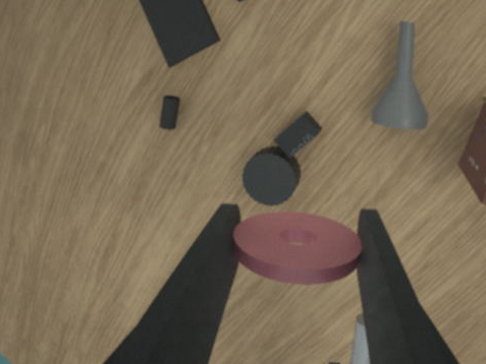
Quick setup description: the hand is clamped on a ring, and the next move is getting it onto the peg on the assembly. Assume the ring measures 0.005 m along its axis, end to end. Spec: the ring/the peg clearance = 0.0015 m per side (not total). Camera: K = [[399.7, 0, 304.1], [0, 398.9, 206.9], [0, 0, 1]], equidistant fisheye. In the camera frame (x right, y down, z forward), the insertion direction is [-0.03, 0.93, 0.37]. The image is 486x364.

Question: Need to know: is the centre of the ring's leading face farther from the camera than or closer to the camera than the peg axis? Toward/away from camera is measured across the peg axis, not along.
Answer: Closer
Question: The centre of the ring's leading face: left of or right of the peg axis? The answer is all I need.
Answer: Left
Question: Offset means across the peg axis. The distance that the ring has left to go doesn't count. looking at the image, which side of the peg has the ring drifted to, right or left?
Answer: left
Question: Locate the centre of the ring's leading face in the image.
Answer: (296, 250)
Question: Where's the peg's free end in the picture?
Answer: (367, 317)
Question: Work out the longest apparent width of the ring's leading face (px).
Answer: 127 px
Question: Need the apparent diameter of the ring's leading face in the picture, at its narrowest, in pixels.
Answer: 59 px
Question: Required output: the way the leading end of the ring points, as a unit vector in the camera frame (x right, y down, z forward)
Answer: [-0.11, 0.93, 0.36]
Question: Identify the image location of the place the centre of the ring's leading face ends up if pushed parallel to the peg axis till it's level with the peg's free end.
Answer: (295, 318)
